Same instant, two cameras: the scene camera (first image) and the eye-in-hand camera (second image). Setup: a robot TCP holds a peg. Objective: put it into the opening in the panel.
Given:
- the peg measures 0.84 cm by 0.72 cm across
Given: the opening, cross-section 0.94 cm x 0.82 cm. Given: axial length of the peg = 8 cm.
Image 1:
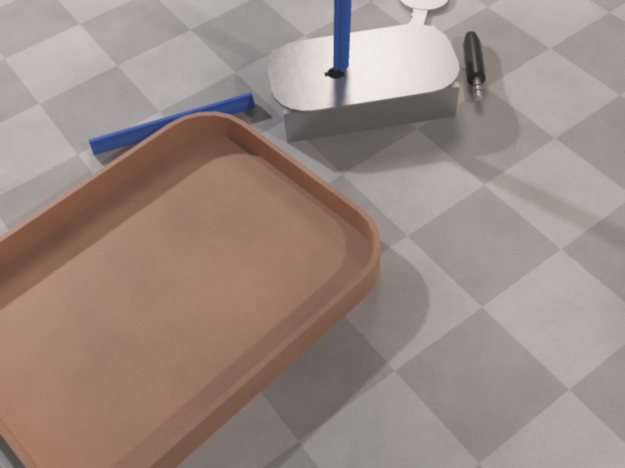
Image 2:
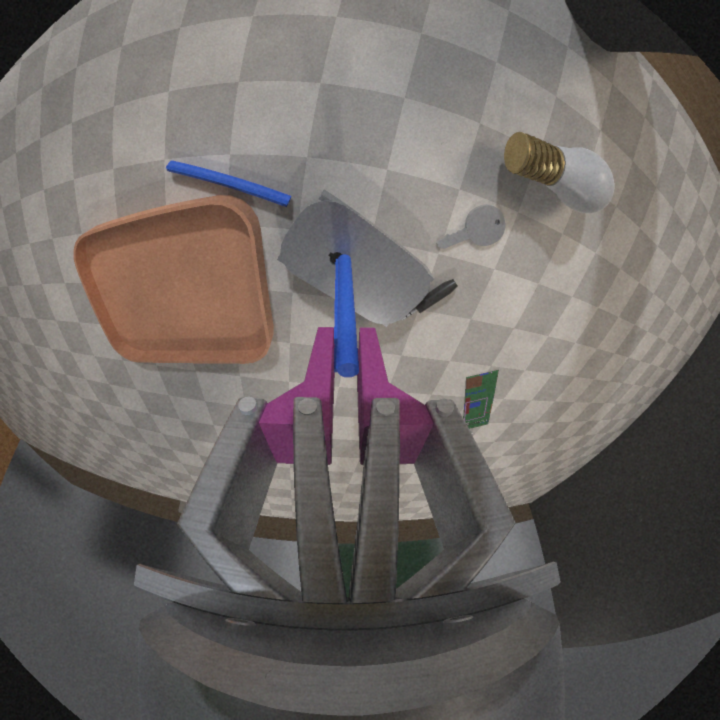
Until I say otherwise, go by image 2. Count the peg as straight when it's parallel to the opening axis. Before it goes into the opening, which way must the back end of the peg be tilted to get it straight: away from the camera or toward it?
The back end must be tilted 3.0° toward the camera.
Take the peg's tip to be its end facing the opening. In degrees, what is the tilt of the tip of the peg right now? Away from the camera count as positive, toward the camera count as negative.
-3.0°
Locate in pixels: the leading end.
(344, 260)
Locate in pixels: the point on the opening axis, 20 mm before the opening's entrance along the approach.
(336, 274)
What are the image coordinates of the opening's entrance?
(337, 259)
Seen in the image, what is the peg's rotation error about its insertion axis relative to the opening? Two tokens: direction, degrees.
anticlockwise 35.4
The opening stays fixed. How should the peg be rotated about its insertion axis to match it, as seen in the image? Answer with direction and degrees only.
clockwise 35.4 degrees
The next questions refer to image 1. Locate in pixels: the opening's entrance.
(335, 72)
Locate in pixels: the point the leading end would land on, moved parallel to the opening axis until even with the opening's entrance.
(341, 68)
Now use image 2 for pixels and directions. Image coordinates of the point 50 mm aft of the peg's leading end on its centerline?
(346, 314)
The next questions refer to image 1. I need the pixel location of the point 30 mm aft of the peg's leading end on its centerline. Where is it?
(342, 13)
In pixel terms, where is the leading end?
(341, 64)
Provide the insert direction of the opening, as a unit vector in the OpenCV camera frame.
[0.05, 0.60, 0.80]
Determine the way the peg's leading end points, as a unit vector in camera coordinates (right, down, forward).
[0.01, 0.57, 0.82]
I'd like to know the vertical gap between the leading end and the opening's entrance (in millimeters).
2 mm
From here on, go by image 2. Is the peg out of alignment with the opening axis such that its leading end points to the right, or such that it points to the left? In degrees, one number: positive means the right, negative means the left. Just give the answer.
-0.7
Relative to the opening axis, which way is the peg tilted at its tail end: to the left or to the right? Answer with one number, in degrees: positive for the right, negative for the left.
0.7
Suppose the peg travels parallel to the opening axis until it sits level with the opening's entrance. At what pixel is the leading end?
(344, 258)
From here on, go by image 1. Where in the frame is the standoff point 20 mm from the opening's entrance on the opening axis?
(334, 38)
